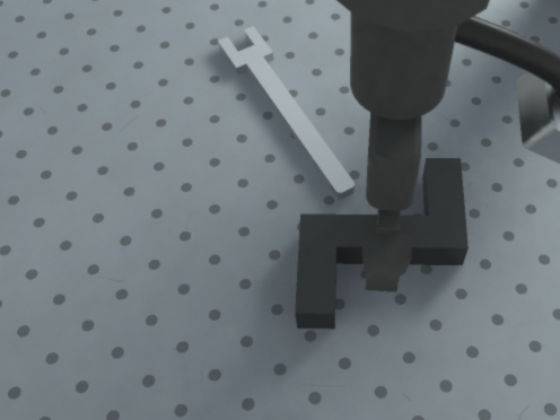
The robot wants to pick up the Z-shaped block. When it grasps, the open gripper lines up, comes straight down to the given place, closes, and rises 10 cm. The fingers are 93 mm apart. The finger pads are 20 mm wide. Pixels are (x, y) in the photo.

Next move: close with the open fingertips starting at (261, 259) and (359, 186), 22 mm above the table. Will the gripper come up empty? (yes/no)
yes
